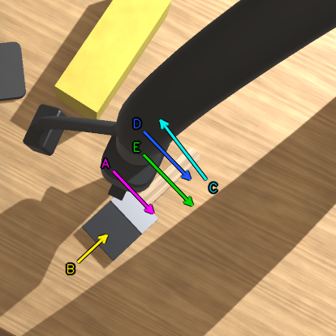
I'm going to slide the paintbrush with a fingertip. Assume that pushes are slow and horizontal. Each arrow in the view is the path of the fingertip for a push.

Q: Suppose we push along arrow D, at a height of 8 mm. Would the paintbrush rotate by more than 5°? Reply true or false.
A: true
